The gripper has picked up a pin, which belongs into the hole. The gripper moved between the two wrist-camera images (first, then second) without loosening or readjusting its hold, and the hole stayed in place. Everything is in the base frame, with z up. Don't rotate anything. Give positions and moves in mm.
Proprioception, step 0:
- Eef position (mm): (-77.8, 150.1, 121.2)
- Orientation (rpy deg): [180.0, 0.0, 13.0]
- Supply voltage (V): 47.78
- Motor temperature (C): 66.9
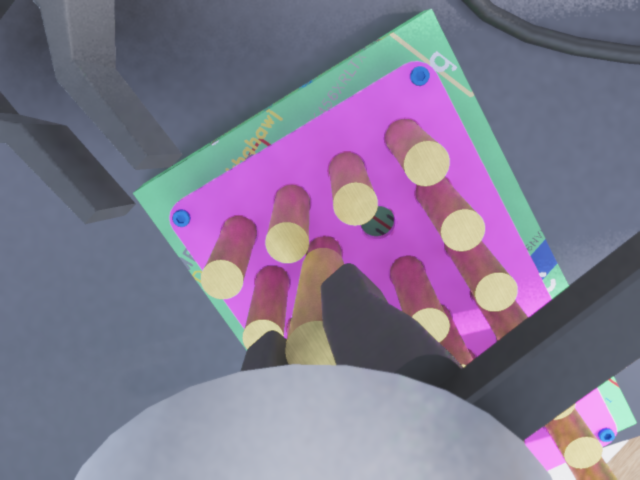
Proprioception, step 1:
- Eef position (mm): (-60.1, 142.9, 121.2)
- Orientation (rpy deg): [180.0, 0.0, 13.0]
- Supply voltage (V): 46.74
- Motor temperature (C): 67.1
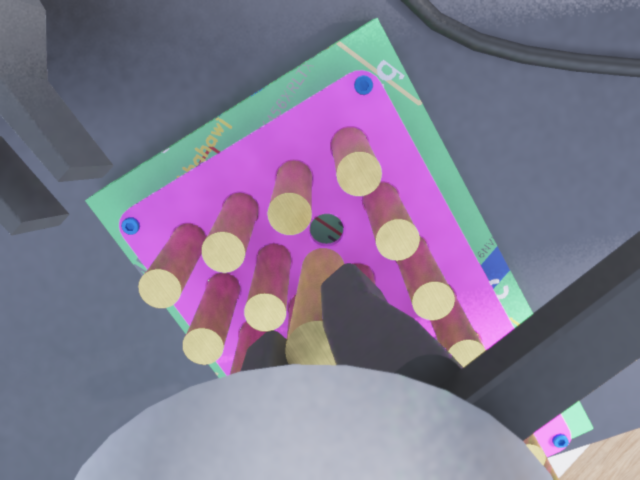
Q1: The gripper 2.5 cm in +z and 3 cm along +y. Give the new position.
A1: (-60.1, 172.9, 146.2)
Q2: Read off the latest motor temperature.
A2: 67.1 C
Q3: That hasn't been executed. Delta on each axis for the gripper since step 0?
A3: (17.7, -7.2, 0.0)
